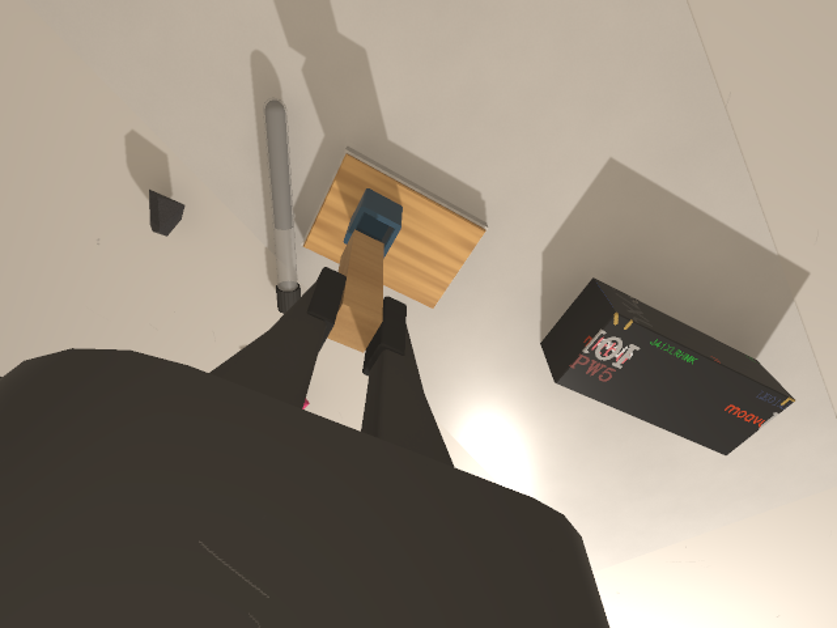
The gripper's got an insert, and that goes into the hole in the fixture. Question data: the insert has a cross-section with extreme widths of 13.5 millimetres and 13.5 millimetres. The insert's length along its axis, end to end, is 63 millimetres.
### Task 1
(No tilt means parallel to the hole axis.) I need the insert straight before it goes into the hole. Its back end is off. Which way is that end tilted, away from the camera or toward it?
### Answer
Toward the camera.

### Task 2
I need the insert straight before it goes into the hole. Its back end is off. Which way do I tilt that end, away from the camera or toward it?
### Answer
Away from the camera.

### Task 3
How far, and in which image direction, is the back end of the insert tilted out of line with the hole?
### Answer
3° to the right

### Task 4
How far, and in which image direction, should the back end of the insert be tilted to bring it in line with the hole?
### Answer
3° to the left

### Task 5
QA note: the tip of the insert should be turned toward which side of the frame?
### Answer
Right

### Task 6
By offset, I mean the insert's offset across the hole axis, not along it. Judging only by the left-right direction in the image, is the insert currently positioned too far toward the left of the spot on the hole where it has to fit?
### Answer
Yes

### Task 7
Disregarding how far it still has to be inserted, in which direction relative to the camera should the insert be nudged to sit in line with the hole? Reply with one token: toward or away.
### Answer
toward
